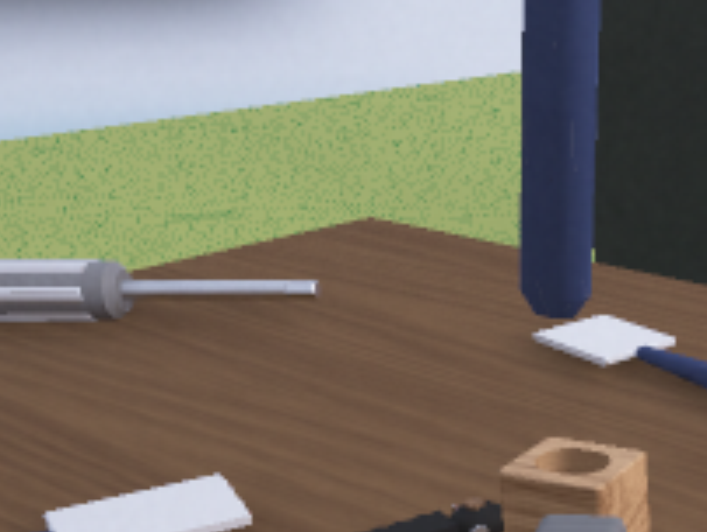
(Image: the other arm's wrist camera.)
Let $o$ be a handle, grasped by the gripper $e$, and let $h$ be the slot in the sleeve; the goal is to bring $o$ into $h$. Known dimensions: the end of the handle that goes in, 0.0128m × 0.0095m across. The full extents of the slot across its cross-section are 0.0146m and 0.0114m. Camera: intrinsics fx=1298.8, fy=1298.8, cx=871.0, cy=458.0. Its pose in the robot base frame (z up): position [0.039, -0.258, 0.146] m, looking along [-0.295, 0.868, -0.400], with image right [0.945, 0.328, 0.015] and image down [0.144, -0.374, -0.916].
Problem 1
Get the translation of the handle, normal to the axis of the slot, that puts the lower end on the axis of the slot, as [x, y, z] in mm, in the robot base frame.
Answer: [0.0, 1.7, 0.0]
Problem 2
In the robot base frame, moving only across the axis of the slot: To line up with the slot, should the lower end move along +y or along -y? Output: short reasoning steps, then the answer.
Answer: Move right ≈ 0.9 mm, along [0.84, 0.54, 0.00]
Move to the far side ≈ 1.4 mm, along [-0.54, 0.84, 0.00]
y: 0.9 × 0.54 + 1.4 × 0.84 = 1.7 mm
Final answer: +y
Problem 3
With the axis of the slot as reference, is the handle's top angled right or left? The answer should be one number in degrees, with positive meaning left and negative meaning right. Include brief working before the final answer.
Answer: Lower end at (554, 313)
30 mm back along its center line: (558, 143)
If it were straight, that would be at (540, 143)
The difference has a component of 18.2 px right
At about 6.05 px/mm, that's 18.2 / 6.05 = 3.0 mm
Its top leans asin(3.0 / 30) = 6° that way, so its lower end points left
Final answer: -6
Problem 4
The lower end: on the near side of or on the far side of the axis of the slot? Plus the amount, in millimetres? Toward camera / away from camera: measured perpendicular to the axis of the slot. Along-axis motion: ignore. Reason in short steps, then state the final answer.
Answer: Lower end at (554, 313), slot at (572, 461)
Gap along the axis ≈ 29.5 mm
Pushed straight in, it lands at (567, 464)
Its miss has a component of 2.9 px to the near side
Scale that way ≈ 2.1 px/mm
Offset = 2.9 / 2.1 = 1.4 mm
Final answer: Near side, 1.4 mm
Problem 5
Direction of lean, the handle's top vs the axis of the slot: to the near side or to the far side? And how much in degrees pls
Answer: 0°
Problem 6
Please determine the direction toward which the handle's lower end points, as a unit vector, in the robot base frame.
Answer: [-0.08, -0.05, -0.99]
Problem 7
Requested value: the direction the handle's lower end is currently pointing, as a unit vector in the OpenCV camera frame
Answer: [-0.11, 0.92, 0.38]
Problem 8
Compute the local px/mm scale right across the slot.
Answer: 5.4
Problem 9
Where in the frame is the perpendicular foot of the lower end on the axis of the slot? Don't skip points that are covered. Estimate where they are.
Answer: (560, 310)
